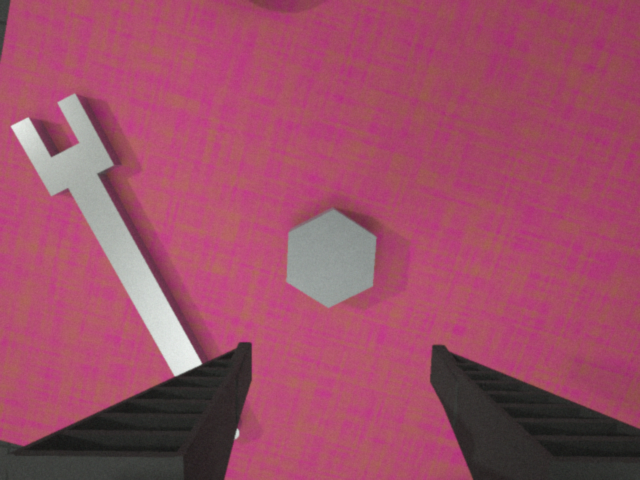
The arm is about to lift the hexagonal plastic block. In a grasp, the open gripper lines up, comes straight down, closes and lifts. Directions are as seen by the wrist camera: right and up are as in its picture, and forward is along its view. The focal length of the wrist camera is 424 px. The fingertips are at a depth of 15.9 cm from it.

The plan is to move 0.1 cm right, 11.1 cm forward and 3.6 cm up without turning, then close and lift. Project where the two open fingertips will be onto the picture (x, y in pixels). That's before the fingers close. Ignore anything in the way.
(281, 254) and (387, 256)

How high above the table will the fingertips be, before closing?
1.0 cm

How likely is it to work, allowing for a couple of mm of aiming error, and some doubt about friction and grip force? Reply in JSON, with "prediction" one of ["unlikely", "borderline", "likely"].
{"prediction": "likely"}

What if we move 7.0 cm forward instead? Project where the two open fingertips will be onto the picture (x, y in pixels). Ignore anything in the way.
(273, 323) and (396, 325)

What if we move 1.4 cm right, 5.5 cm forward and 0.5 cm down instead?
(296, 339) and (429, 340)
